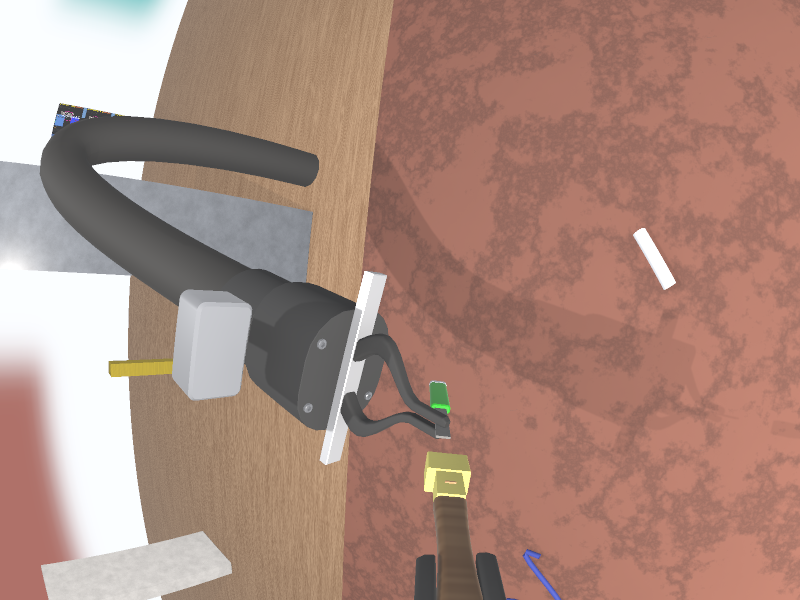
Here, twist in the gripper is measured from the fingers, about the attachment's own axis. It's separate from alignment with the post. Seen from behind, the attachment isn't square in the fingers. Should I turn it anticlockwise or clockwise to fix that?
anticlockwise
